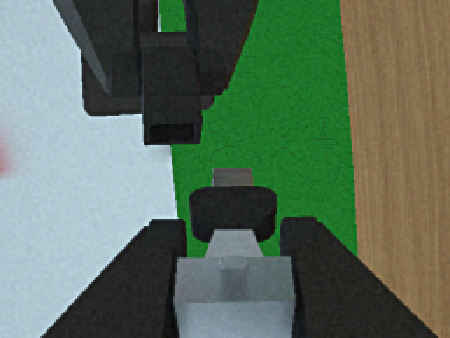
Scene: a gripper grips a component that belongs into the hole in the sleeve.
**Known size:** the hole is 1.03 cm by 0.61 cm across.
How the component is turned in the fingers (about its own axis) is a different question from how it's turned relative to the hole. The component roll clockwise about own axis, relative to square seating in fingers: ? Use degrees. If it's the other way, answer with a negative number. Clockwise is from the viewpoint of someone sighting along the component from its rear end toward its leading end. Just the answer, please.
0
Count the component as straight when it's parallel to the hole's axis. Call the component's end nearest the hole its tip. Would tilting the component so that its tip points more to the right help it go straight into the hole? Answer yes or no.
no
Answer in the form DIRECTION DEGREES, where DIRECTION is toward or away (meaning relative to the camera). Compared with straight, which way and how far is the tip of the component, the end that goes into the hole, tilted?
away 19
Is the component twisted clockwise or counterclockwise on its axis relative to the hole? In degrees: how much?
counterclockwise, 7 degrees
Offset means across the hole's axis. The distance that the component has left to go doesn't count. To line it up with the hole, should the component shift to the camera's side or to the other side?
the camera's side
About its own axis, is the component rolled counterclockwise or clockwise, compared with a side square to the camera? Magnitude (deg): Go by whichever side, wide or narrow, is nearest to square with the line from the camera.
0 degrees
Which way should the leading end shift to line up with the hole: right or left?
left
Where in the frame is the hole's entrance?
(172, 132)
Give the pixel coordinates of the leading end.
(232, 175)
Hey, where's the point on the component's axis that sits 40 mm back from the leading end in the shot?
(235, 316)
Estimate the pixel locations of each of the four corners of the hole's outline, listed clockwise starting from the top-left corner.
(149, 124), (196, 123), (194, 140), (149, 142)
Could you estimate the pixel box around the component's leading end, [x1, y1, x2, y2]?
[213, 167, 251, 183]
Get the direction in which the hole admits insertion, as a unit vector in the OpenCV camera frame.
[-0.16, -0.84, 0.52]
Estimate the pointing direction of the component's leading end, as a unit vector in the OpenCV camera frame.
[-0.05, -0.64, 0.77]
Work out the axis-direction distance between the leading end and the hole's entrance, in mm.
6.5 mm
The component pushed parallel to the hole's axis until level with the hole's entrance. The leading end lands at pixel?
(228, 153)
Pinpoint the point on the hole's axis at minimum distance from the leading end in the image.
(174, 156)
